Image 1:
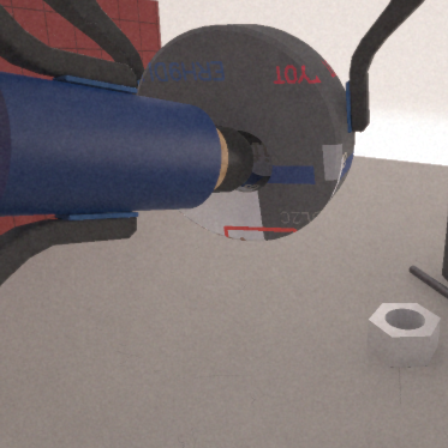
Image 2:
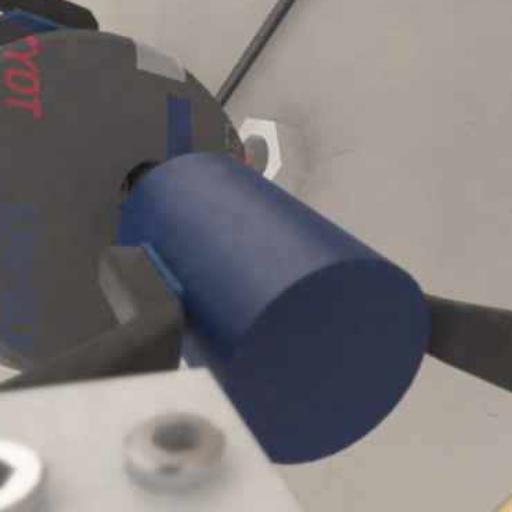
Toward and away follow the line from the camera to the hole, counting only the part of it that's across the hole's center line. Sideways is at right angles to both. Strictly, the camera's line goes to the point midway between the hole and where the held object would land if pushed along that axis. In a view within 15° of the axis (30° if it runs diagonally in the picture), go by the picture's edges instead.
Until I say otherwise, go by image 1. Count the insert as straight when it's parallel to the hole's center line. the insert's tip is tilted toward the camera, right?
yes
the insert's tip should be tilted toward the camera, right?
no
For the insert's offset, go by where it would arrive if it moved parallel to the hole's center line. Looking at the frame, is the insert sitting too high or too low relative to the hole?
Too high
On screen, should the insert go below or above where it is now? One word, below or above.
below
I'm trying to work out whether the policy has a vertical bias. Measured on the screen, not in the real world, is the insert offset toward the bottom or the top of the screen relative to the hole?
Top
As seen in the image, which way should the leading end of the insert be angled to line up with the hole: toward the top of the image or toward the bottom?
top
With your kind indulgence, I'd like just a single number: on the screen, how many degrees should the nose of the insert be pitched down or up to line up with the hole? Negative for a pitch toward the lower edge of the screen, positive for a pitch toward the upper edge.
+25°
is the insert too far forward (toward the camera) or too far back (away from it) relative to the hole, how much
too far forward, 2 mm
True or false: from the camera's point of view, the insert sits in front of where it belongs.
True
